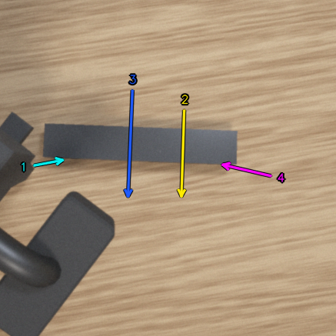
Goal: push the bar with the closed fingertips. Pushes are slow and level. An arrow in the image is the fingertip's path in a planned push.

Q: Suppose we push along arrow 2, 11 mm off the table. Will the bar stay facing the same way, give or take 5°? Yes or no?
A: No

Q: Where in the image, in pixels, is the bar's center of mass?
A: (140, 144)

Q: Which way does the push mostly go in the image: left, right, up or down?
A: down

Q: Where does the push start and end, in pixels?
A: From (184, 110) to (181, 196)
